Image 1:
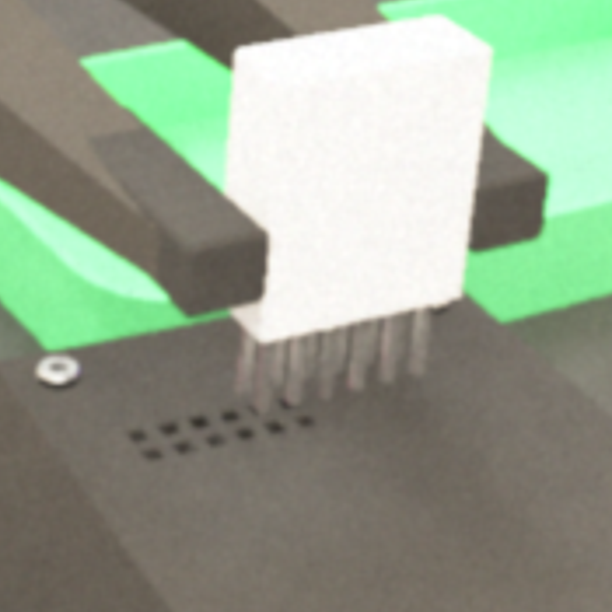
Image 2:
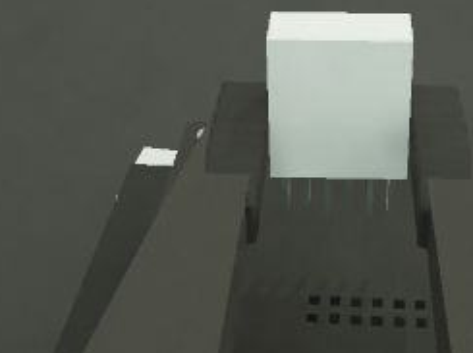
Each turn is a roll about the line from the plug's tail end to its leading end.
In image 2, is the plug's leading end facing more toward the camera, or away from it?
Away

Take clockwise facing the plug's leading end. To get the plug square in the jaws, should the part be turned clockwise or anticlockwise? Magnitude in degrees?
0°
